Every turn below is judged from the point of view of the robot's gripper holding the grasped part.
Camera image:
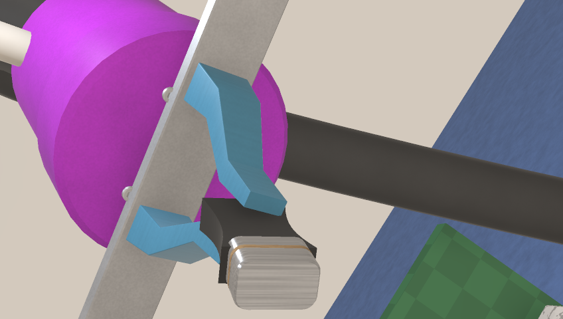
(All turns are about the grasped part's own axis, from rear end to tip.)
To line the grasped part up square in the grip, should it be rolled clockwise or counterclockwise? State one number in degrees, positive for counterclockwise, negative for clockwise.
+18
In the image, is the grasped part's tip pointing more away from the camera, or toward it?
toward
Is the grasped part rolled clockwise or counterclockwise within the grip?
clockwise
